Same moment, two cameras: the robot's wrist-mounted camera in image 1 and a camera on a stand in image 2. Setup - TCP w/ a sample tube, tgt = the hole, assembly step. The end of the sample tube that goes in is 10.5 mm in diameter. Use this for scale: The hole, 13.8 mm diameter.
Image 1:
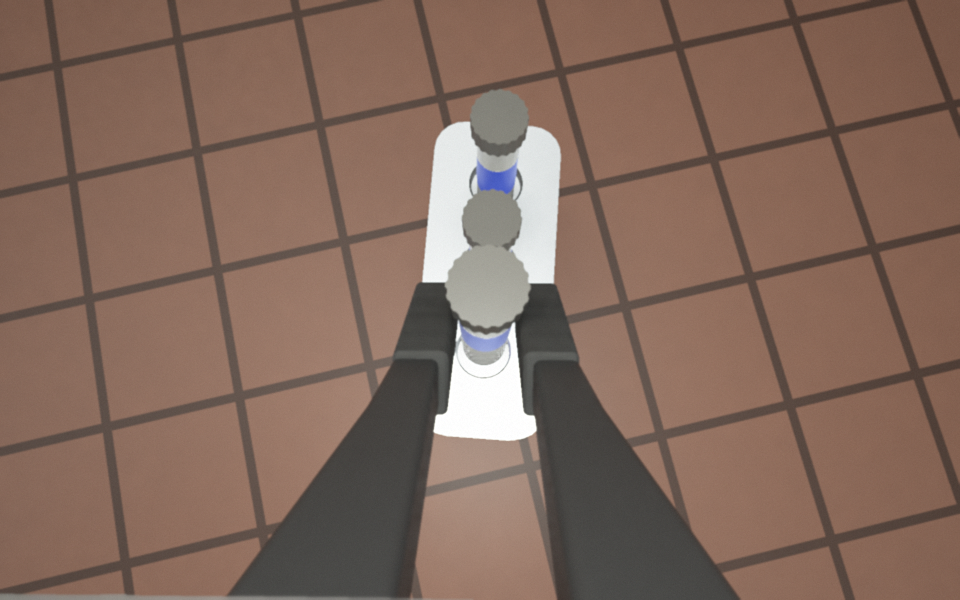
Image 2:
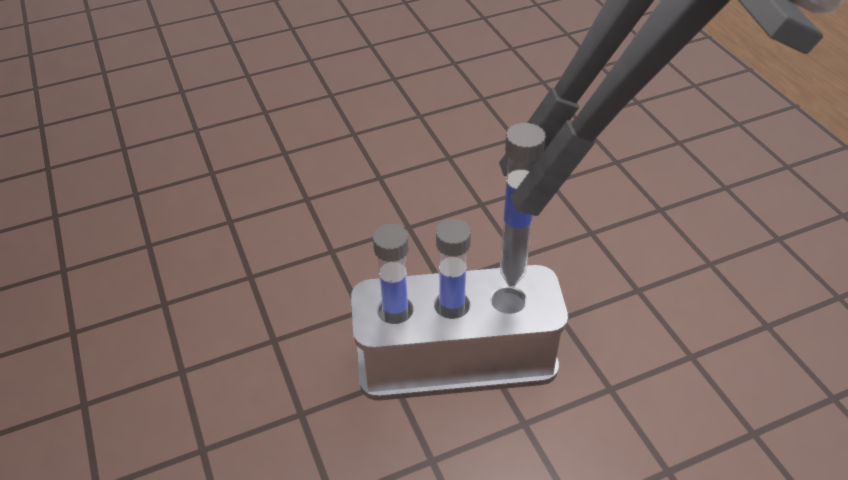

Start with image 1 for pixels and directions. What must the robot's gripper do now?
It's lined up and straight, so slide it straight in.
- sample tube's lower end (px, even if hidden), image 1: [483, 349]
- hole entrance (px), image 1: [483, 350]
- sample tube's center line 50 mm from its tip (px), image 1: [485, 316]
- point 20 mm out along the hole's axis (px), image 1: [483, 340]
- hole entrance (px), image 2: [508, 299]
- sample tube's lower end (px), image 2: [511, 285]
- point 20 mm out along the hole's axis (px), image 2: [511, 266]
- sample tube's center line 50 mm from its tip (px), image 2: [520, 194]
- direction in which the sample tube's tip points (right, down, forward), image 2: [0.02, 0.70, 0.71]
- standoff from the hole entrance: 8 mm
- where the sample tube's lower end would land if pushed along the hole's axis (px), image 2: [510, 299]
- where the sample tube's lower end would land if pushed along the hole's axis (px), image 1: [483, 353]
